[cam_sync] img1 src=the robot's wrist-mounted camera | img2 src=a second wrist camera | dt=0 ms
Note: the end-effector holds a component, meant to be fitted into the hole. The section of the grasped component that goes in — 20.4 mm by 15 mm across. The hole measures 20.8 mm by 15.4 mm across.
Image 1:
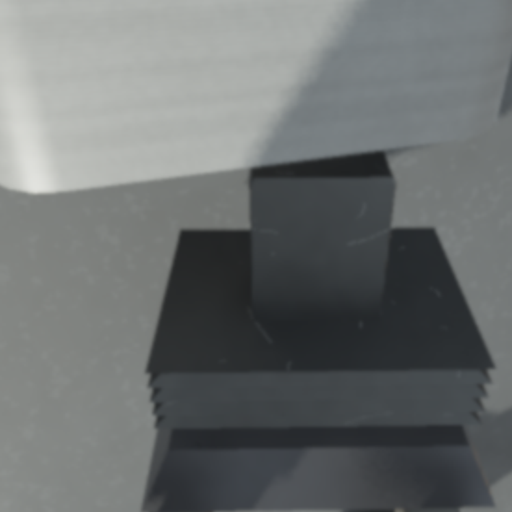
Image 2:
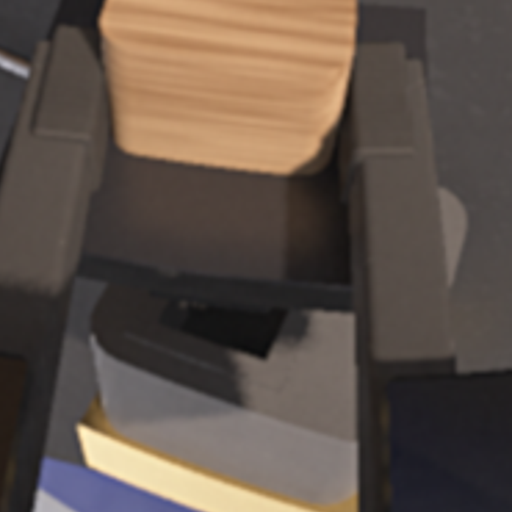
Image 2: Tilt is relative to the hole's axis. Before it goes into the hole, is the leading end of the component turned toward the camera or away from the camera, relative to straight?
away
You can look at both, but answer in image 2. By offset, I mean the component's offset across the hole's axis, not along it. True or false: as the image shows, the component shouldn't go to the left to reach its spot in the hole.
True
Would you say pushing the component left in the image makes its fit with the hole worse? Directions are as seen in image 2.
Yes
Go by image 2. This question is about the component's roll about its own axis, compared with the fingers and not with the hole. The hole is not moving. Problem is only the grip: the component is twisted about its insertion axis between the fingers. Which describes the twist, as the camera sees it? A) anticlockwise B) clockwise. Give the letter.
B
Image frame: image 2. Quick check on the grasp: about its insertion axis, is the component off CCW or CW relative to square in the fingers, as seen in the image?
CW
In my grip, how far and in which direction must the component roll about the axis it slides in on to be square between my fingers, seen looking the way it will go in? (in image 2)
5° counterclockwise
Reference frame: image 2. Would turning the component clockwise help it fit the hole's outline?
Yes.
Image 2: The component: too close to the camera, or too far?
Too far
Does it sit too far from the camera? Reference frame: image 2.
Yes.
